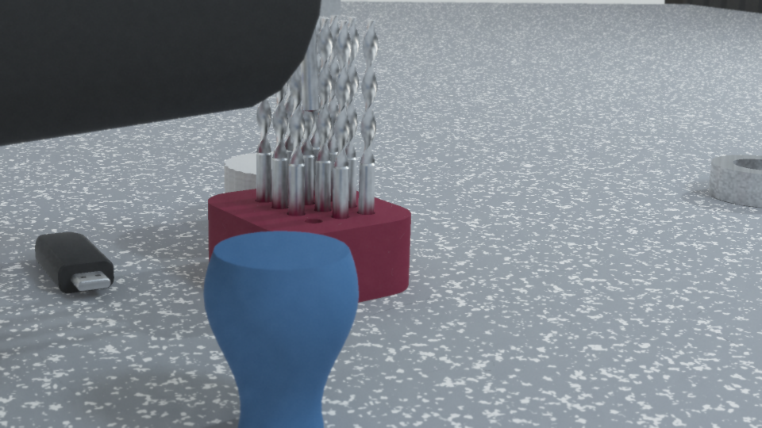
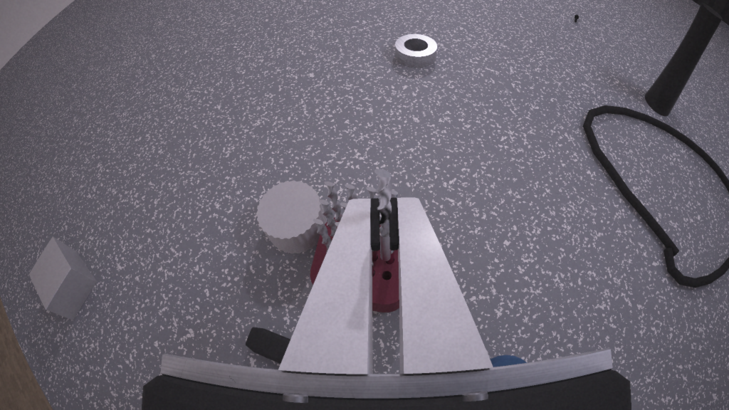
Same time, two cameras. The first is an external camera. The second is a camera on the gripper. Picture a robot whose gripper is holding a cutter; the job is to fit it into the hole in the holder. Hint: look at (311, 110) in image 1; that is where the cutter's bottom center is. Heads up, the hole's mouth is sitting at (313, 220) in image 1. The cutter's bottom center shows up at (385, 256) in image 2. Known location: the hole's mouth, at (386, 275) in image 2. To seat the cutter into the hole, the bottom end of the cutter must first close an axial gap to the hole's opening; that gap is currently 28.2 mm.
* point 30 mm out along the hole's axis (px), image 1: (315, 102)
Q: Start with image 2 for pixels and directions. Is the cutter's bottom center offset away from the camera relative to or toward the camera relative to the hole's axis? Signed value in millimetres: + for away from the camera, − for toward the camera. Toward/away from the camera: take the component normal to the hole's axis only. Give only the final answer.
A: -1.1
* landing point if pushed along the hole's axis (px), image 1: (309, 221)
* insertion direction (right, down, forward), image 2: [0.07, 0.49, 0.87]
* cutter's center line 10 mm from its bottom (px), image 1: (309, 69)
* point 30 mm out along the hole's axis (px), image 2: (386, 252)
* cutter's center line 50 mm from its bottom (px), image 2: (383, 203)
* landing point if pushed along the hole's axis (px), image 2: (386, 277)
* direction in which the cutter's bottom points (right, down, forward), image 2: [0.07, 0.42, 0.90]
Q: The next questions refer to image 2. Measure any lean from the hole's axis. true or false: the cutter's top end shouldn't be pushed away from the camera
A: false
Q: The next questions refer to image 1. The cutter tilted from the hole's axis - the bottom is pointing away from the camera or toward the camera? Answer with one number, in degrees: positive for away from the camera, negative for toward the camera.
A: 3
